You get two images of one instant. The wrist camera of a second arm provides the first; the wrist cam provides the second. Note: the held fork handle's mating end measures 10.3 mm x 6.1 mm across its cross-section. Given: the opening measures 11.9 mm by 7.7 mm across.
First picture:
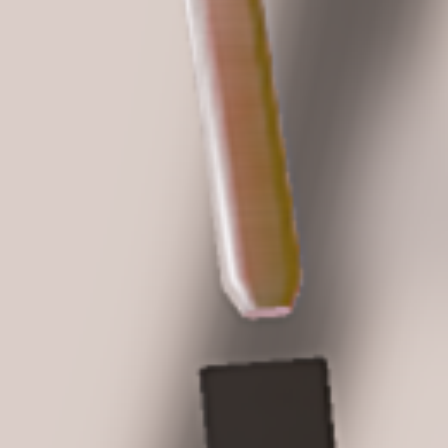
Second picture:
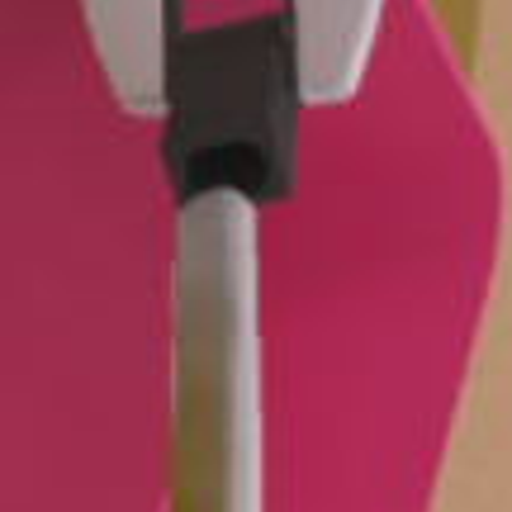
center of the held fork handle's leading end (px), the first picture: [267, 312]
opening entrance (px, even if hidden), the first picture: [262, 368]
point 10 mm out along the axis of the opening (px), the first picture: [254, 287]
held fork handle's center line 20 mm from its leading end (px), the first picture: [245, 160]
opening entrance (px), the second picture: [225, 172]
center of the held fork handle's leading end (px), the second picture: [214, 203]
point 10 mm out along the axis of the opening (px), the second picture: [220, 205]
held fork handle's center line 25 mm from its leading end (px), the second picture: [214, 312]
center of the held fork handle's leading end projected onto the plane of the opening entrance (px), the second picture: [217, 181]
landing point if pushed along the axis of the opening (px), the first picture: [272, 368]

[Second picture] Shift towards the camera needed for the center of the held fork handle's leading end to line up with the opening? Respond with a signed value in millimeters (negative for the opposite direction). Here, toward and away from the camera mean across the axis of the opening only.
1.3

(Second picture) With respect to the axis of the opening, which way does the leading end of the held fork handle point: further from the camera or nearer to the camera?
nearer

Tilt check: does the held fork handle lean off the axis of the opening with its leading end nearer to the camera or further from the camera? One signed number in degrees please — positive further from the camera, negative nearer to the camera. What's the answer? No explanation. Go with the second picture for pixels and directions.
-5

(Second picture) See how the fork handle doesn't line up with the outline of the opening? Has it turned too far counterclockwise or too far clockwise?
counterclockwise

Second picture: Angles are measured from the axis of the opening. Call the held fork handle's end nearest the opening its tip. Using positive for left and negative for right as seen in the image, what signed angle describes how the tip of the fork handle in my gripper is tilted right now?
5°

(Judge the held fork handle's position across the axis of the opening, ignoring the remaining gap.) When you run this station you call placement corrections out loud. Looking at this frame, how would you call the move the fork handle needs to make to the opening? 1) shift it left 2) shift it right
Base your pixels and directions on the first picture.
1
